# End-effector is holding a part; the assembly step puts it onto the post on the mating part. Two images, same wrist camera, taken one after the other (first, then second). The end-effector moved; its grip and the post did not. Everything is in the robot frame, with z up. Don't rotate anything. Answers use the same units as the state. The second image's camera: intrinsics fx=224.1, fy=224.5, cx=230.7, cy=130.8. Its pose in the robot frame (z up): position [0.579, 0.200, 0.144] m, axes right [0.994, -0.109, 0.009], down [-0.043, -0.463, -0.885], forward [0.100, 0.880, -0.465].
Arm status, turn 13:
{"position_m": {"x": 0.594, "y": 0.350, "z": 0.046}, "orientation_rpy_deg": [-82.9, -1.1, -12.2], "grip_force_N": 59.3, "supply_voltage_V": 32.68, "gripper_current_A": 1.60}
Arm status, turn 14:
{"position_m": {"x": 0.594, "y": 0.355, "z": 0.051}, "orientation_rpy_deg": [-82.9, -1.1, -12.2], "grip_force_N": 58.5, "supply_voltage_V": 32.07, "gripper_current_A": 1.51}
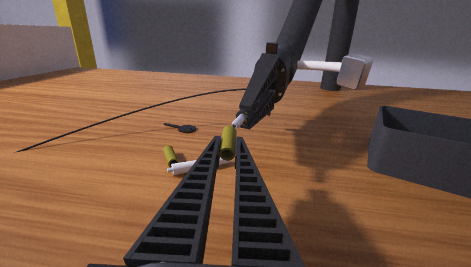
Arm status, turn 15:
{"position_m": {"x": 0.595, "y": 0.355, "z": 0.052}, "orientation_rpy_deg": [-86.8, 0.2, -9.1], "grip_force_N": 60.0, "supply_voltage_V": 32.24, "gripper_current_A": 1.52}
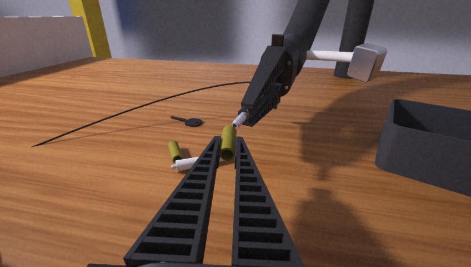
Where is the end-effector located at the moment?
{"x": 0.595, "y": 0.355, "z": 0.052}
